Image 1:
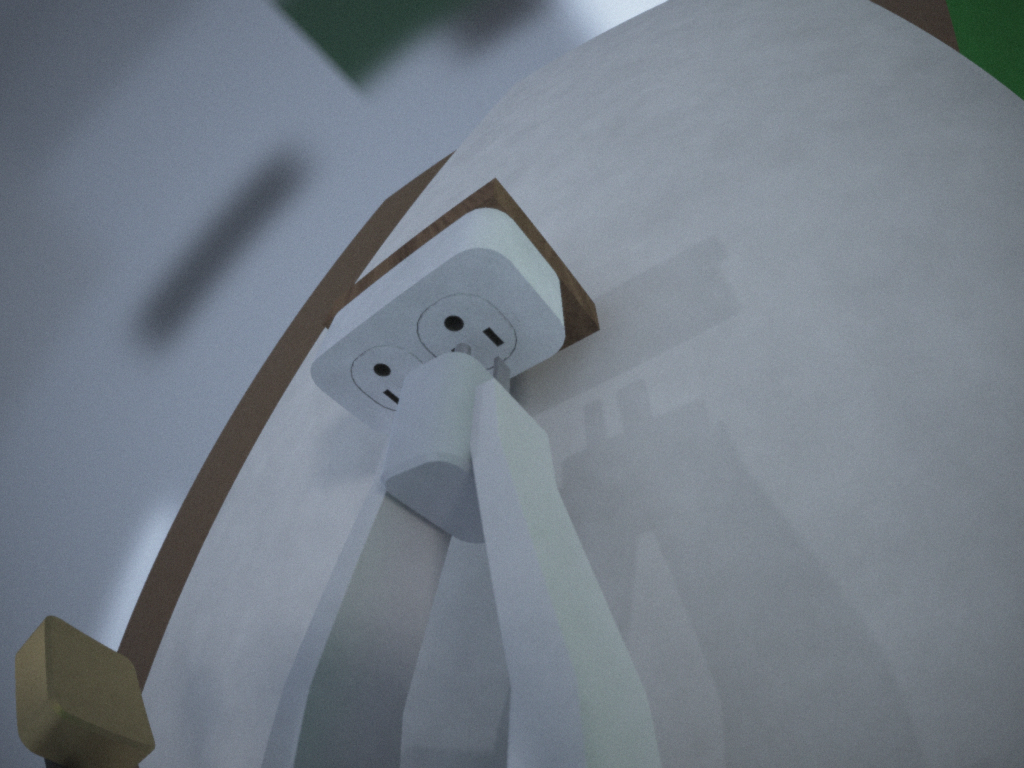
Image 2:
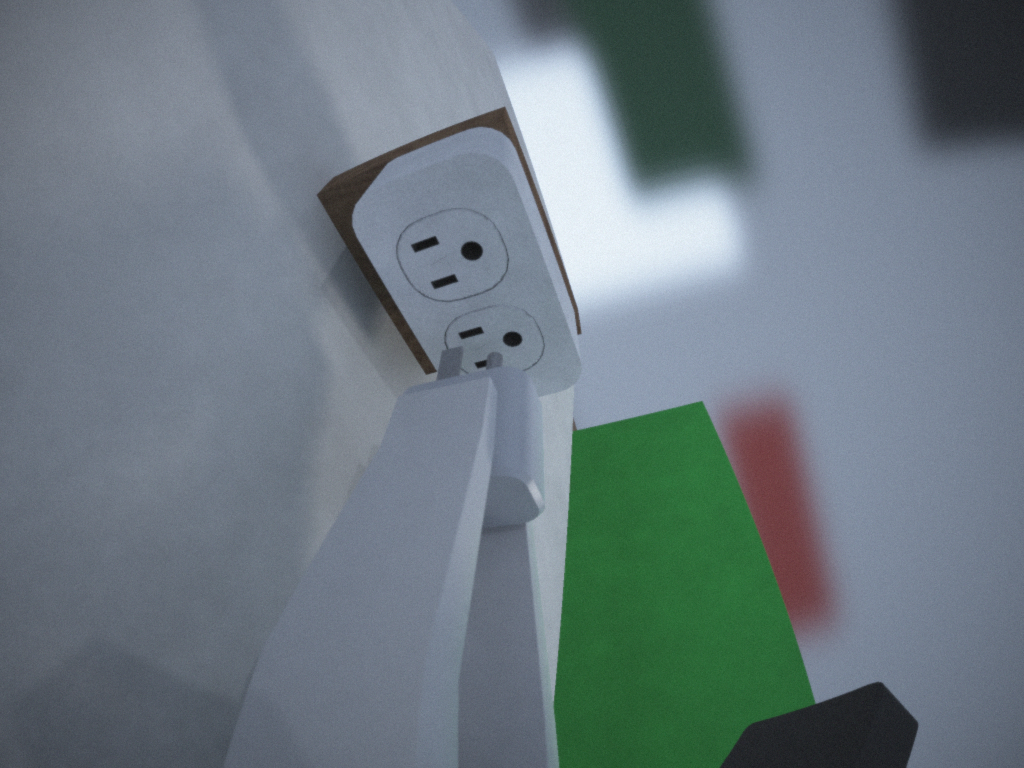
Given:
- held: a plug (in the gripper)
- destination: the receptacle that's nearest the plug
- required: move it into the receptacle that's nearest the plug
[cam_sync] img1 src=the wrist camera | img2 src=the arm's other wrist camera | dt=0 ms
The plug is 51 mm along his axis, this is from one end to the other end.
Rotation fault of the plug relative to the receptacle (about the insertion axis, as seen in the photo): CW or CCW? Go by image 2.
CW
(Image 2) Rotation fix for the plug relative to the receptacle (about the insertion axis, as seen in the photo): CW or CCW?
CCW
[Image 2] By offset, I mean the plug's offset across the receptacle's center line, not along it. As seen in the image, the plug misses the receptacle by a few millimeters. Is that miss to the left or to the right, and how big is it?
To the left, 5 mm
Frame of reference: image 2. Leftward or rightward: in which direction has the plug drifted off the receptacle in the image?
Leftward
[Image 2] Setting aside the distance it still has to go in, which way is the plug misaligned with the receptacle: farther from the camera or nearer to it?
Farther
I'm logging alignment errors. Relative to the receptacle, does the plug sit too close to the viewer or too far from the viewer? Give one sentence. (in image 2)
It sits too far from the viewer.
